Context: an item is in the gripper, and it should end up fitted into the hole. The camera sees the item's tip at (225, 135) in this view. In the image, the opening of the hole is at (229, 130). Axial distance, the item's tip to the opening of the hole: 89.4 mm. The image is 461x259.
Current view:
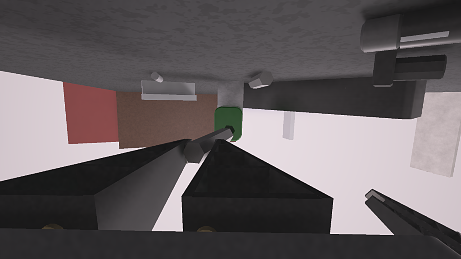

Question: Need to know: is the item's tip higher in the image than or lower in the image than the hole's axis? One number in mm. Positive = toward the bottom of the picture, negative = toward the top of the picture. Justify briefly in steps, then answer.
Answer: Tip at (225, 135), hole at (229, 130)
Gap along the axis ≈ 89.4 mm
Pushed straight in, it lands at (230, 124)
Its miss has a component of 6.6 px toward the top of the picture
Scale that way ≈ 0.71 px/mm
Offset = 6.6 / 0.71 = 9.3 mm
Answer: -9.3
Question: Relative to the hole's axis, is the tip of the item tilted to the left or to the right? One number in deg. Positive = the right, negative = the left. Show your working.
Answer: Tip at (225, 135)
50 mm back along its center line: (206, 145)
If it were straight, that would be at (221, 146)
The difference has a component of 15.2 px to the left
At about 1.34 px/mm, that's 15.2 / 1.34 = 11.3 mm
Its back end leans asin(11.3 / 50) = 13° that way, so its tip points to the right
Answer: 13
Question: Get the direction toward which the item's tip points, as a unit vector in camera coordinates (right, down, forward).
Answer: [0.27, -0.14, 0.95]
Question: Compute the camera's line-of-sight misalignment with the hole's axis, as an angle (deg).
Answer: 9°
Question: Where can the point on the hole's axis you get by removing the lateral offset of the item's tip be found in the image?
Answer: (224, 144)
